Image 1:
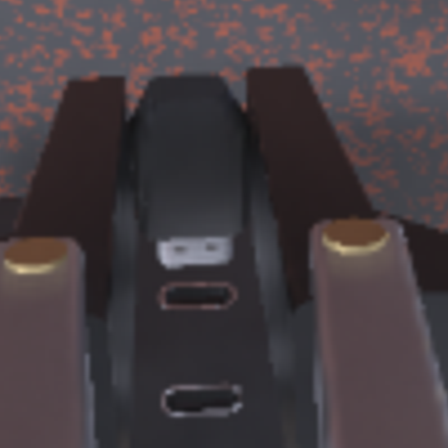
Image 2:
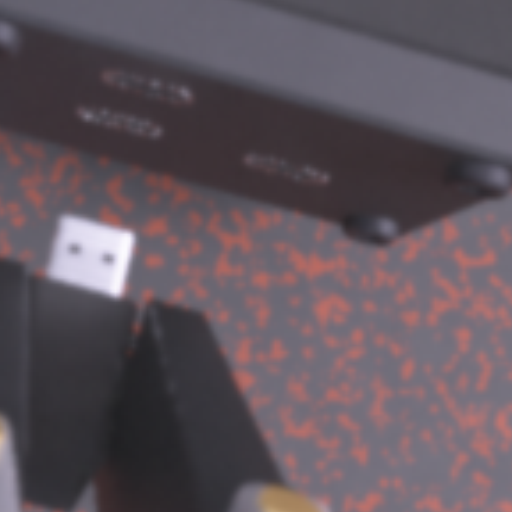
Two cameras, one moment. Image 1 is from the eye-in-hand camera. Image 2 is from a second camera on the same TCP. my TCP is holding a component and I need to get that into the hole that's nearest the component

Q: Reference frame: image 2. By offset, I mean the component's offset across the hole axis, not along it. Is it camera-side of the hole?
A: Yes.

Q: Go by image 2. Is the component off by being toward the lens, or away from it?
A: Toward the lens, 2.9 mm.

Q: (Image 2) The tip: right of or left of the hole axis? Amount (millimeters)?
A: Right, 0.2 mm
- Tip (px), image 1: x=196, y=256
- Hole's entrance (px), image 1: x=197, y=296
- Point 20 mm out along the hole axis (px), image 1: x=191, y=196
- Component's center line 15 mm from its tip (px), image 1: x=191, y=174
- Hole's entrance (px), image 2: x=119, y=121
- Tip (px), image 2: x=96, y=225
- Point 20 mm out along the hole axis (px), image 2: x=77, y=297
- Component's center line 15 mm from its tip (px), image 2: x=63, y=365
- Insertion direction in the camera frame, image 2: [0.24, -0.93, 0.29]
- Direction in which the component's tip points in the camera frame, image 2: [0.24, -0.93, 0.29]
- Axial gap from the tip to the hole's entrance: 12.6 mm
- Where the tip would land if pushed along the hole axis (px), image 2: x=123, y=114
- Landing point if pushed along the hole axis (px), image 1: x=199, y=317
